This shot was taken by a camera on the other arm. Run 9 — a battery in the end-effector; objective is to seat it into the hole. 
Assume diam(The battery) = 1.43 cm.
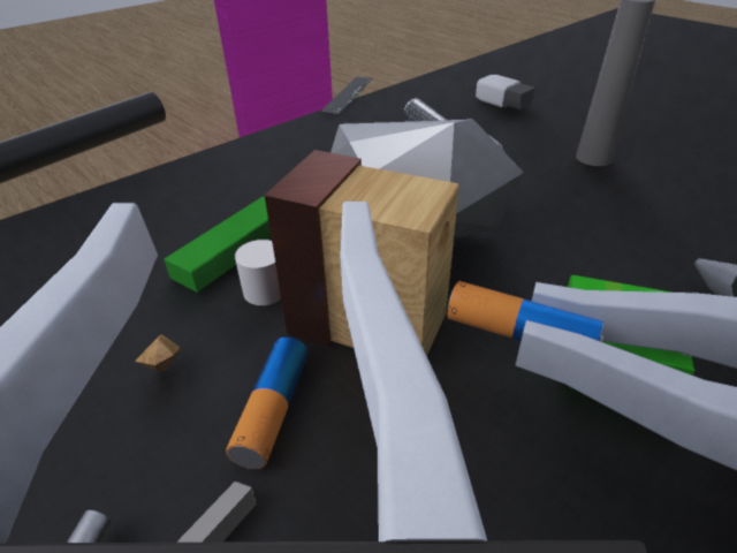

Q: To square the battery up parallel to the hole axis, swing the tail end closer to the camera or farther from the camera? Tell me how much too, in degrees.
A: Farther, 2°
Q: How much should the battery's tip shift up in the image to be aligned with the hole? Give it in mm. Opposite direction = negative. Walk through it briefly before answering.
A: Tip at [453, 299], hole at [443, 241]
Gap along the axis ≈ 8.5 mm
Pushed straight in, it lands at [431, 294]
Its miss has a component of 54.5 px down in the image
Scale that way ≈ 2.73 px/mm
Offset = 54.5 / 2.73 = 20.0 mm
Answer: 20.0
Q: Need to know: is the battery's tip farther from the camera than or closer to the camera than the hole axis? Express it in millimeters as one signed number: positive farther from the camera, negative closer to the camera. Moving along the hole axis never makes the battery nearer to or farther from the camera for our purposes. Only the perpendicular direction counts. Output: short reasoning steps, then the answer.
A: Tip at [453, 299], hole at [443, 241]
Gap along the axis ≈ 8.5 mm
Pushed straight in, it lands at [431, 294]
Its miss has a component of 0.9 px farther from the camera
Scale that way ≈ 0.54 px/mm
Offset = 0.9 / 0.54 = 1.7 mm
Answer: 1.7
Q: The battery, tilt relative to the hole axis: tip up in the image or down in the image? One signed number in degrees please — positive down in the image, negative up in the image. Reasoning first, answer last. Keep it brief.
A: Tip at [453, 299]
20 mm back along its center line: [507, 315]
If it were straight, that would be at [508, 314]
The difference has a component of 1.5 px down in the image
At about 2.84 px/mm, that's 1.5 / 2.84 = 0.5 mm
Its tail end leans asin(0.5 / 20) = 1° that way, so its tip points up in the image
Answer: -1
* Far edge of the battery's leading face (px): [457, 299]
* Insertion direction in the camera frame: [-0.92, -0.24, 0.32]
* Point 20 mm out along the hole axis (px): [498, 253]
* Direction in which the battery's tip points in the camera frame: [-0.90, -0.26, 0.35]
